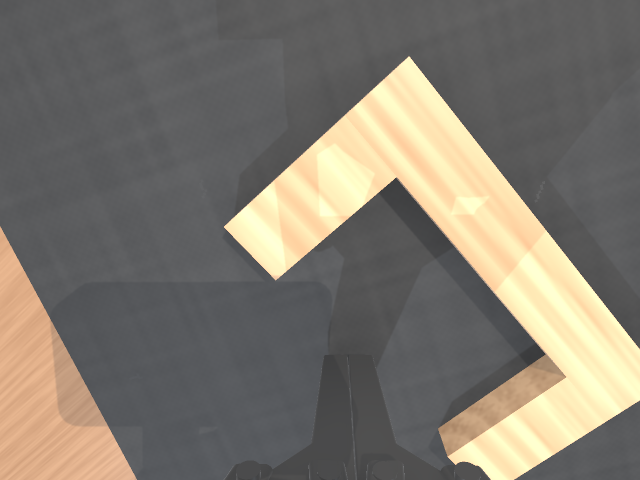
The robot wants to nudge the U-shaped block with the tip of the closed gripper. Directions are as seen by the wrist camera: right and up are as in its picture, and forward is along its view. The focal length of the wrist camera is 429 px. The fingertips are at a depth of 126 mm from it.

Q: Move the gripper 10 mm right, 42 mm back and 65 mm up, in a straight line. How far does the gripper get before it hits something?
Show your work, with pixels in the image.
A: Path of the gripper's tip: (348, 375) to (414, 108)
Height above the table: 6 mm to 28 mm
Nothing is in the way.
Answer: All the way
